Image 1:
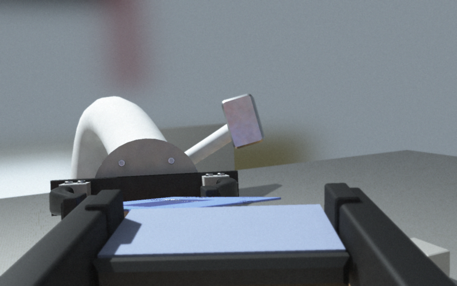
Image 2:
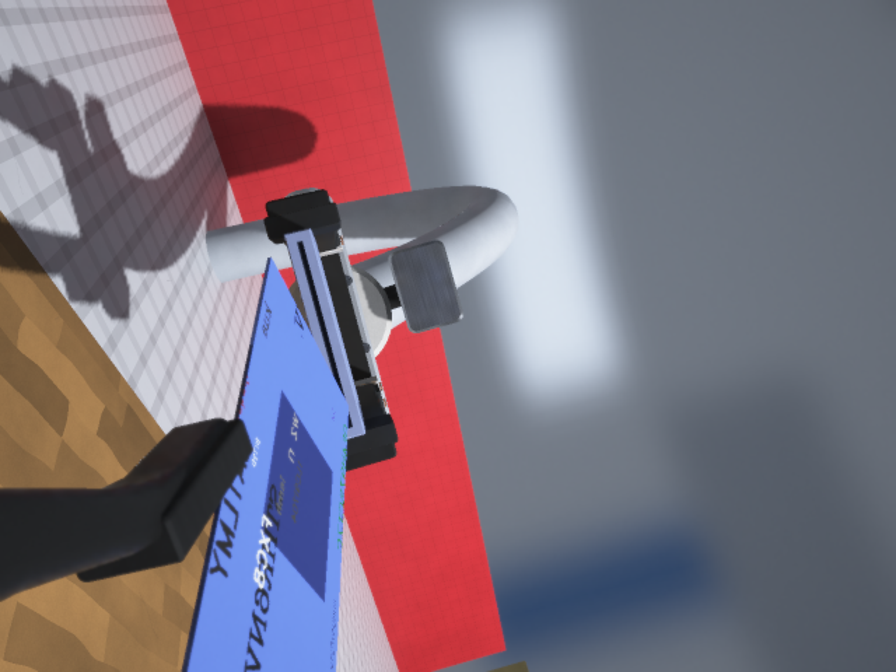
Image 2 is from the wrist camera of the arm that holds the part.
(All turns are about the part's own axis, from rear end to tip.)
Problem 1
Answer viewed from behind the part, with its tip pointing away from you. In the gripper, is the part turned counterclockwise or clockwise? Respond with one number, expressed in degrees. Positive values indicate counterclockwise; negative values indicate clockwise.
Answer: -1
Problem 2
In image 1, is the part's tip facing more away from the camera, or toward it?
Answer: toward
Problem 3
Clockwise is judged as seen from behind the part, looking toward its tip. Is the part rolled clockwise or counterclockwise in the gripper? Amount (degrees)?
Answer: 1° clockwise
